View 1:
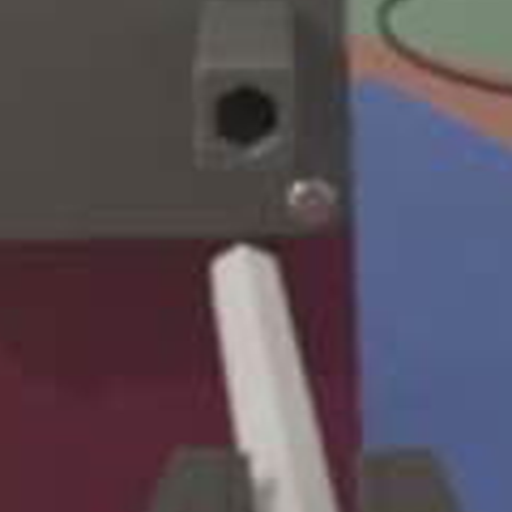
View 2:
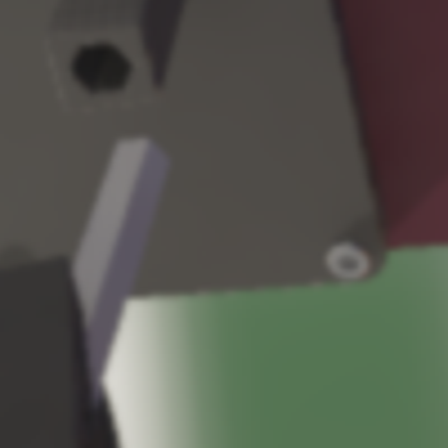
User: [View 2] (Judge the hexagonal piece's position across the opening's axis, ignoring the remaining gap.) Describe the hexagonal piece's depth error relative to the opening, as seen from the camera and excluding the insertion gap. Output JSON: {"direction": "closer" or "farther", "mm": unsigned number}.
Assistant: {"direction": "closer", "mm": 3.8}
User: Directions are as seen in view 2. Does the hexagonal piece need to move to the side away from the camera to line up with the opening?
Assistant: Yes
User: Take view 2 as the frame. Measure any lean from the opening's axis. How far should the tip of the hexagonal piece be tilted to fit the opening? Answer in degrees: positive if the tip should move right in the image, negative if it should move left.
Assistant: -1.7°
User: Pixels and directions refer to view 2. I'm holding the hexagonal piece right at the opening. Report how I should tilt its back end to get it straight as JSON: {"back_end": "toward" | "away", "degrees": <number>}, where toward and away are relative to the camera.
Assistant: {"back_end": "away", "degrees": 6.0}
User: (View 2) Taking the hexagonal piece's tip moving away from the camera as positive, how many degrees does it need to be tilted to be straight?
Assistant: -6.0°
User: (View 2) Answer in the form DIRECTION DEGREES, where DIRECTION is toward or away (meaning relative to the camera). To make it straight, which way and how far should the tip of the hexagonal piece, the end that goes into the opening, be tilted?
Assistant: toward 6.0
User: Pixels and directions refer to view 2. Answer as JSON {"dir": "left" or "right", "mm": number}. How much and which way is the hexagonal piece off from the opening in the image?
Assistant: {"dir": "right", "mm": 7.7}
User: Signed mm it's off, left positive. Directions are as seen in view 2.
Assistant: -7.7 mm
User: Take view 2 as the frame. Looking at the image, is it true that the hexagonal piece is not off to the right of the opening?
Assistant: No
